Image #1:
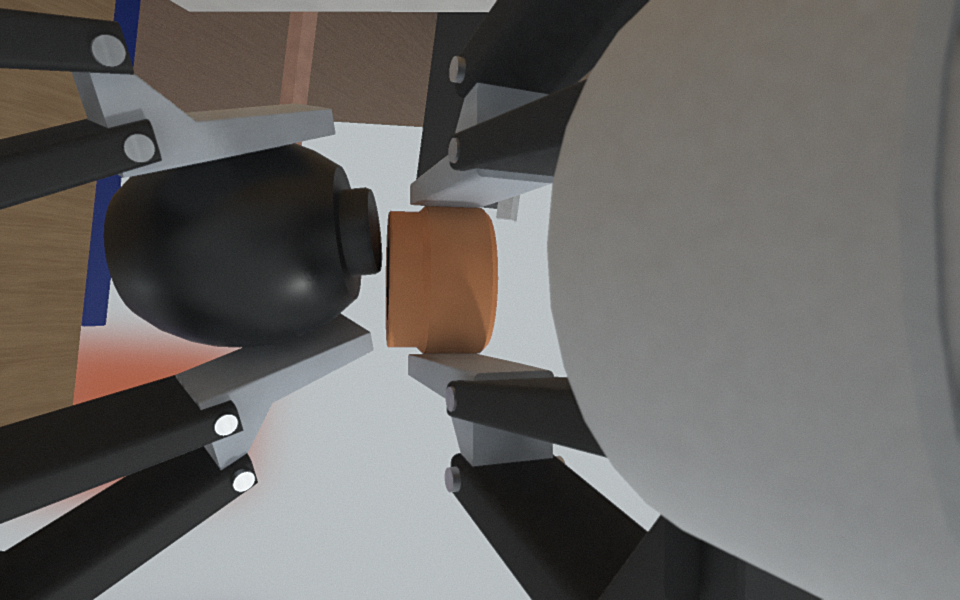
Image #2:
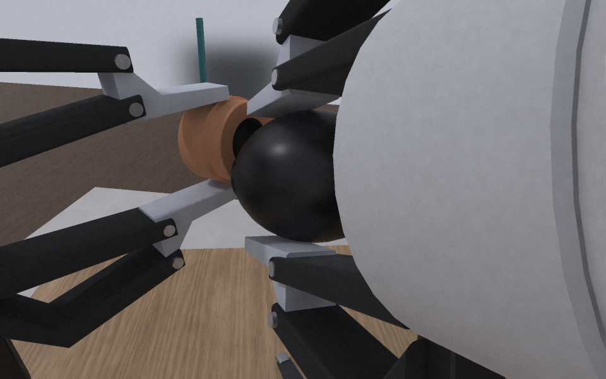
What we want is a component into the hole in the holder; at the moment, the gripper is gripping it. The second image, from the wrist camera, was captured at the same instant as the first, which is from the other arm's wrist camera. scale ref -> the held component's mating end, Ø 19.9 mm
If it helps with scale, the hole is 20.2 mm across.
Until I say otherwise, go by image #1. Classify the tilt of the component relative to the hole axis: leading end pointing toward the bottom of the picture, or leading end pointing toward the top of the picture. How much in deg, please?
6.8 deg up

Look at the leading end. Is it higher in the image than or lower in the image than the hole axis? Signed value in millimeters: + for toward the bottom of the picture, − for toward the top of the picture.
-11.4

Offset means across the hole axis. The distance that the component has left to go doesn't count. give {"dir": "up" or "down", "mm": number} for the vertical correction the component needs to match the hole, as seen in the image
{"dir": "down", "mm": 11.4}

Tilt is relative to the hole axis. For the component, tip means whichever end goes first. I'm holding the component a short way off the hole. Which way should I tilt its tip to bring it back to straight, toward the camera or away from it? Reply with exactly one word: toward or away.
away

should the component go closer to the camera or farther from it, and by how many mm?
farther from the camera, 8.2 mm

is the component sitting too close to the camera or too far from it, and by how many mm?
too close to the camera, 8.2 mm

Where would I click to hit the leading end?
[375, 230]

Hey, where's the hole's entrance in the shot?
[387, 279]

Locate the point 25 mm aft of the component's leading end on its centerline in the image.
[266, 241]

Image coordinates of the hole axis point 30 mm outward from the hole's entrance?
[259, 277]

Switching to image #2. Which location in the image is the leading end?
[245, 176]

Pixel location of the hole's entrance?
[250, 142]

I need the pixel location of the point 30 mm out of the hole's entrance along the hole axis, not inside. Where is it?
[311, 152]

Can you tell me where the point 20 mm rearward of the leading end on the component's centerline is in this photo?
[288, 176]

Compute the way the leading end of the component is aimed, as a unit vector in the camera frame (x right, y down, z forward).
[-0.88, -0.02, 0.47]

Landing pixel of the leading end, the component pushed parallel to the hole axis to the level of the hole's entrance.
[239, 175]

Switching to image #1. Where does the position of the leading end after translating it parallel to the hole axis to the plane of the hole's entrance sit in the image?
[389, 231]

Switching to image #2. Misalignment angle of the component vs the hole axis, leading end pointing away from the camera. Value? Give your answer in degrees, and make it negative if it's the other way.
-5.3

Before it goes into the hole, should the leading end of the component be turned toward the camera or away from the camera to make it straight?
away
